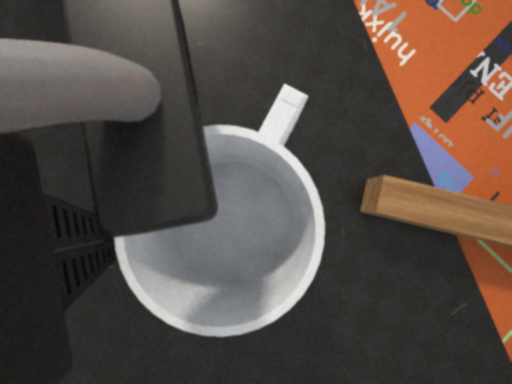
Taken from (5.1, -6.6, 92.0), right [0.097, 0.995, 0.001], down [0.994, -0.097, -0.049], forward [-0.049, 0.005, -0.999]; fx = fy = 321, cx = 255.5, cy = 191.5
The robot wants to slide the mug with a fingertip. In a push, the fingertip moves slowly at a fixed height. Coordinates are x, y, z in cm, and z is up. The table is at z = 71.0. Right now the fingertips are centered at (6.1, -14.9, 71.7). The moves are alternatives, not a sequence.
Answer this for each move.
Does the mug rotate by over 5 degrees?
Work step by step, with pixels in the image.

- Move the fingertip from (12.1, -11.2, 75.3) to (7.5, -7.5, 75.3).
Center of mass: (234, 213)
Path: (179, 355) to (242, 255)
Looking along the push, its line passes 1.5 cm right of the center of mass.
Pushing on the right turns it counterclockwise.
Answer: Yes

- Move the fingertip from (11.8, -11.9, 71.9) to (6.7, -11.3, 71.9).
Center of mass: (234, 213)
Path: (180, 324) to (182, 240)
Looking along the push, its line passes 3.4 cm left of the center of mass.
Pushing on the left turns it clockwise.
Answer: Yes

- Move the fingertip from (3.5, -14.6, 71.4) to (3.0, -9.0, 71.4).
Center of mass: (234, 213)
Path: (128, 194) to (215, 179)
Looking along the push, its line passes 2.4 cm left of the center of mass.
Pushing on the left turns it clockwise.
Answer: Yes

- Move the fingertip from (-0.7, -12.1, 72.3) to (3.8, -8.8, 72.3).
Center of mass: (234, 213)
Path: (157, 122) to (217, 190)
Looking along the push, its line passes 0.1 cm left of the center of mass.
That leaves almost no lever to turn it.
Answer: No

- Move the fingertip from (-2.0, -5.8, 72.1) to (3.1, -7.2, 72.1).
Center of mass: (234, 213)
Path: (257, 94) to (243, 175)
The line of the push goes through the center of mass.
That leaves almost no lever to turn it.
Answer: No

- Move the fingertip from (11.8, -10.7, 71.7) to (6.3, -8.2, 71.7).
Center of mass: (234, 213)
Path: (200, 322) to (231, 228)
The line of the push goes through the center of mass.
That leaves almost no lever to turn it.
Answer: No

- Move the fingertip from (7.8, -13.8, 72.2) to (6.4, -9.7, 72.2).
Center of mass: (234, 213)
Path: (142, 263) to (206, 233)
Looking along the push, its line passes 0.4 cm right of the center of mass.
That leaves almost no lever to turn it.
Answer: No

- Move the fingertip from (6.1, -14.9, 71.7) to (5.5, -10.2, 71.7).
Center of mass: (234, 213)
Path: (125, 235) to (199, 220)
The line of the push goes through the center of mass.
That leaves almost no lever to turn it.
Answer: No
